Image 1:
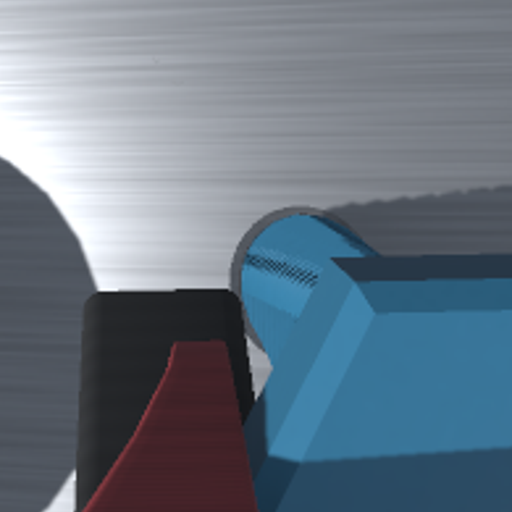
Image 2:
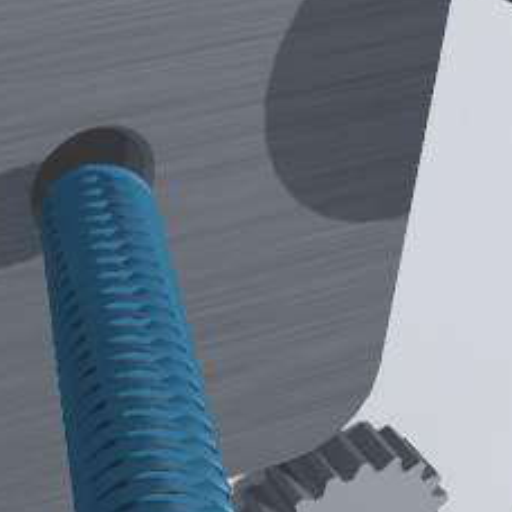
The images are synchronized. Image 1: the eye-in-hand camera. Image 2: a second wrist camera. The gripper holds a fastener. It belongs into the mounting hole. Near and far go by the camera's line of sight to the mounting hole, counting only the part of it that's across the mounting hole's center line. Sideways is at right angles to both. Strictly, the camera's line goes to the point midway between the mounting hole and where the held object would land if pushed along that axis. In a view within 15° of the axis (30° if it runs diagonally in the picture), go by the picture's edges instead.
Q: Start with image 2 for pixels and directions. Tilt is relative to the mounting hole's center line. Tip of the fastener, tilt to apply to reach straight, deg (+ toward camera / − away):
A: 13°
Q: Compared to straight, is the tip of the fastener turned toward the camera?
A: No
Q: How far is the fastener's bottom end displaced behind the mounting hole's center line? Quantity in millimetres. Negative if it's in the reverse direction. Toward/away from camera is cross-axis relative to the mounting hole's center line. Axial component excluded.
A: 0
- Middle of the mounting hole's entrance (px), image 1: (303, 285)
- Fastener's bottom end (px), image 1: (305, 280)
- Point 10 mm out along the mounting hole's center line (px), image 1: (274, 297)
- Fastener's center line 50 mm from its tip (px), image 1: (390, 384)
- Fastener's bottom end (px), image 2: (97, 210)
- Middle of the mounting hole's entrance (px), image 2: (93, 185)
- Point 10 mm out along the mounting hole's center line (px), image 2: (138, 238)
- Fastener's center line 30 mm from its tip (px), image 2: (135, 410)
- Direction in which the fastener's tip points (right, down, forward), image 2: [-0.02, -0.50, 0.87]
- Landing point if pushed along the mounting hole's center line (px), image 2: (83, 193)
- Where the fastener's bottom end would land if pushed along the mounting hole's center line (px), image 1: (314, 277)
